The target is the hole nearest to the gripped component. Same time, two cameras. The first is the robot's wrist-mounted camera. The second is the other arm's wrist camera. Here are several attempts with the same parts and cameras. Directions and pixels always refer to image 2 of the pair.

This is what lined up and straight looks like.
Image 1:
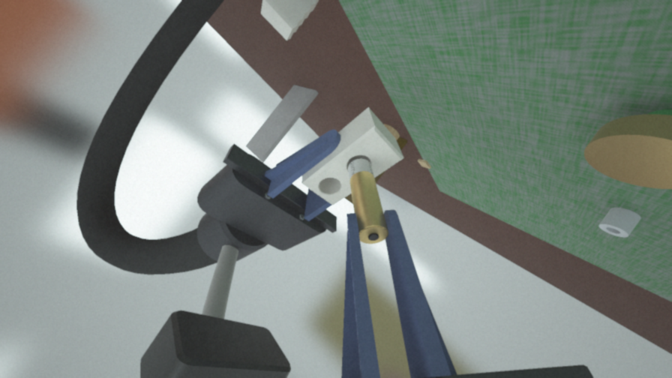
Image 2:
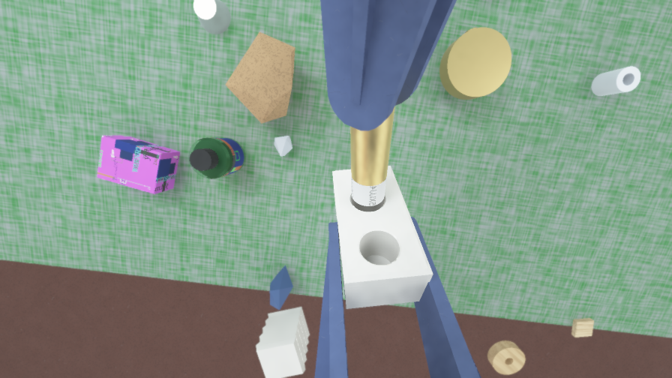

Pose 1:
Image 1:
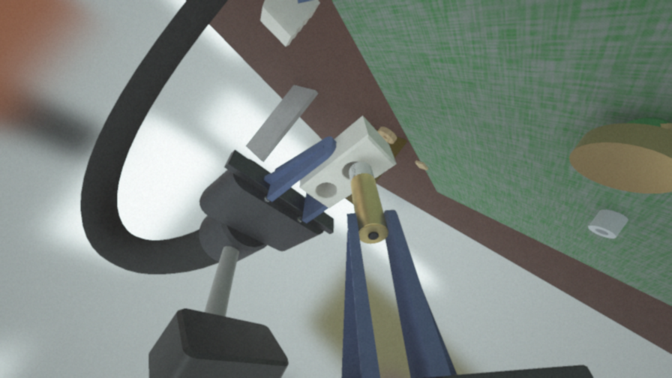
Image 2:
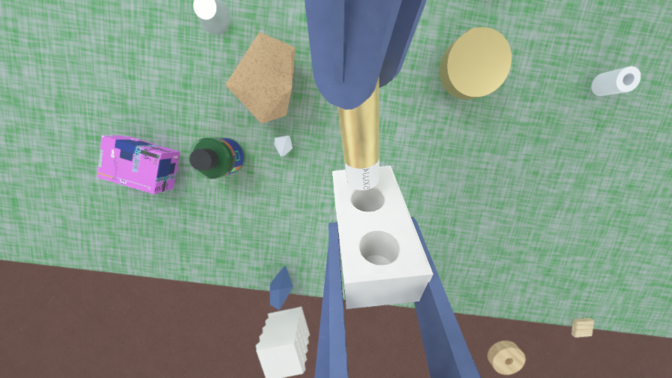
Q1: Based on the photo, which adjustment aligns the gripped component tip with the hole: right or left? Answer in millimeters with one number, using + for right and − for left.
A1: 2.5
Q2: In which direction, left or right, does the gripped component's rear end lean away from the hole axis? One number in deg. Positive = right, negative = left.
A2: -4
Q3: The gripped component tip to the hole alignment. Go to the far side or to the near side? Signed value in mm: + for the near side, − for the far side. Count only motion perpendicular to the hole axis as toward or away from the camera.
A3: 5.3
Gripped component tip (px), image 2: (362, 179)

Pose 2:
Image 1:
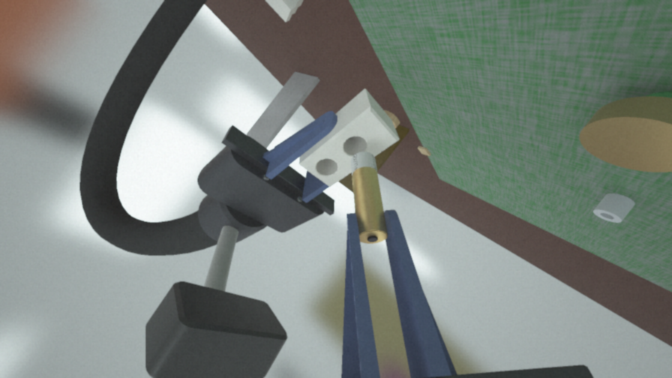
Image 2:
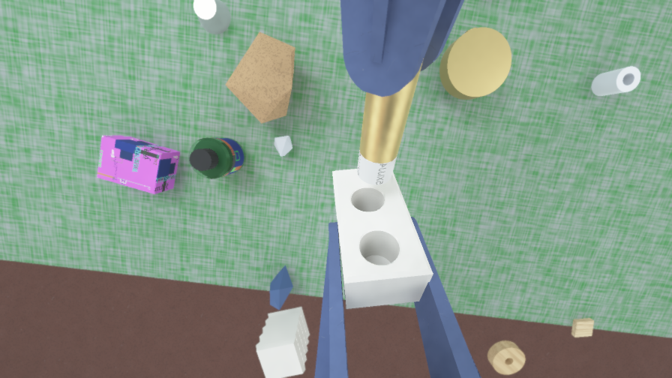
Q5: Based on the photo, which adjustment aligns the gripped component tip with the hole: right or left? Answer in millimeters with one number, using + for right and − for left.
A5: -2.1
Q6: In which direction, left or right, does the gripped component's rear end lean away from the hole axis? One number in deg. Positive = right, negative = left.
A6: 5
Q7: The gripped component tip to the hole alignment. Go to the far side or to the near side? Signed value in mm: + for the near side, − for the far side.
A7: 2.5
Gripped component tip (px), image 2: (374, 172)
